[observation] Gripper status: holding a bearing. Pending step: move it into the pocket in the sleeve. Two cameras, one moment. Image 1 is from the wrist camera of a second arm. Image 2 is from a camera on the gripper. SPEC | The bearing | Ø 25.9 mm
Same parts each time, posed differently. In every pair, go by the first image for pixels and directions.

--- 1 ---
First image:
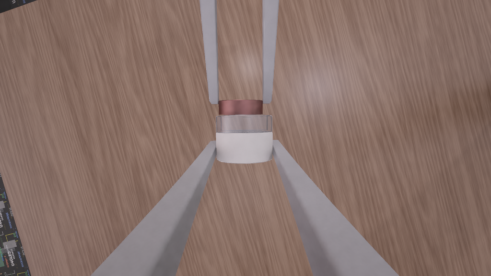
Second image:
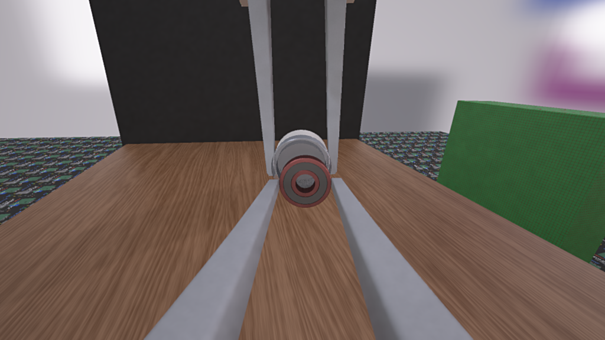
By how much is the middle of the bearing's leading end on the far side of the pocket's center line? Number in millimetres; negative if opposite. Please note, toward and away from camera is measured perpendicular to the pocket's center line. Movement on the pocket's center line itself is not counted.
5.8

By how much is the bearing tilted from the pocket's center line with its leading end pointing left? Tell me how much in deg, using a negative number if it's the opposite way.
0

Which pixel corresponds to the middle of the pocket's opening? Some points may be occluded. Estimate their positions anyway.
[244, 116]

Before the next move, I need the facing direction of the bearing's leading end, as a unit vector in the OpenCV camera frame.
[0.01, 0.99, 0.14]

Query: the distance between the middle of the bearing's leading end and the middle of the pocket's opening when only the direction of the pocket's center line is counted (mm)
1.3

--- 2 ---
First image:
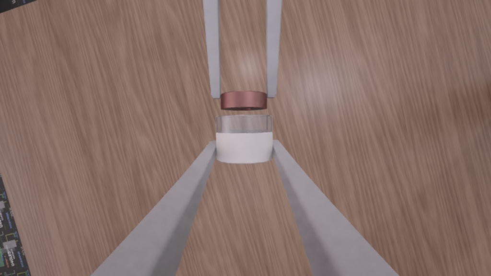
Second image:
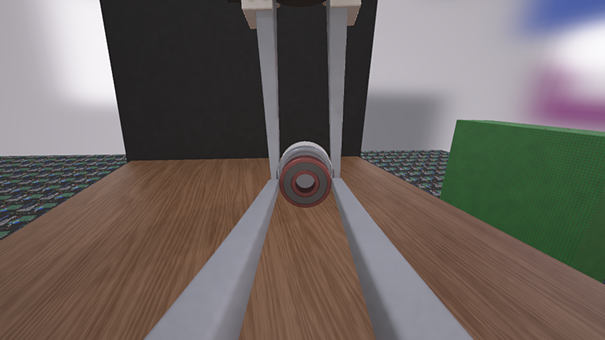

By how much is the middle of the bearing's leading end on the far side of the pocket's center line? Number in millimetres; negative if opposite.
0.0

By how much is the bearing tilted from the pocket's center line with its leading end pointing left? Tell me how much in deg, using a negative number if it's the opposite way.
0

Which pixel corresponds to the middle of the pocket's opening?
[244, 116]

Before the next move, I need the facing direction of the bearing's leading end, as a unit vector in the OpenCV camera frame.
[0.01, 1.00, 0.07]

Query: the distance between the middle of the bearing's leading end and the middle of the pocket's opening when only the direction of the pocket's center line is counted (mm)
4.0

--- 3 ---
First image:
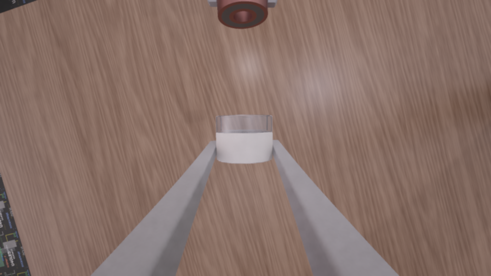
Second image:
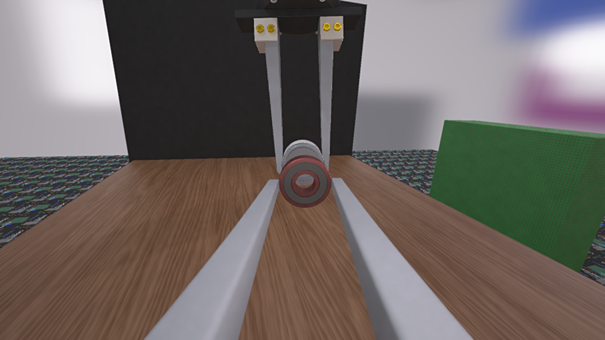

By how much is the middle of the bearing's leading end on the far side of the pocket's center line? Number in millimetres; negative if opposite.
-5.5

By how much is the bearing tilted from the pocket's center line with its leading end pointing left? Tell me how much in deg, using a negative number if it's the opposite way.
-2

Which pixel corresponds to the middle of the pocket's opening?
[244, 116]

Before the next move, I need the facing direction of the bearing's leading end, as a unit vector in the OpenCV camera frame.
[0.05, 1.00, 0.07]

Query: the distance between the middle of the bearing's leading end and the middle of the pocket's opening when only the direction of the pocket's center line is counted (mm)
50.9

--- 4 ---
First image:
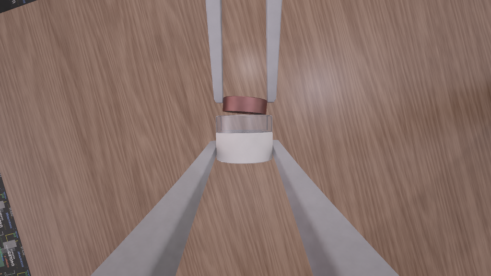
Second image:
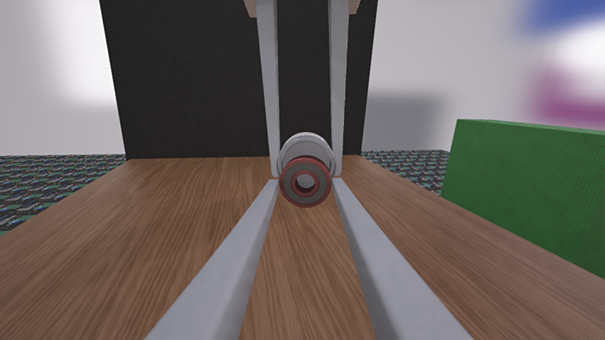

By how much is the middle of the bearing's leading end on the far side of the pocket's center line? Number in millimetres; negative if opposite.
5.9

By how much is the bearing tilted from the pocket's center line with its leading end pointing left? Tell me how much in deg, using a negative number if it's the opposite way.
5

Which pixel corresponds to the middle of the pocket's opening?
[244, 116]

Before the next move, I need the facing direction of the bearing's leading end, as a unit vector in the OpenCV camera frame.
[-0.07, 1.00, 0.07]

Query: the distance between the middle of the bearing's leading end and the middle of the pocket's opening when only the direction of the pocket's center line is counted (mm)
2.1
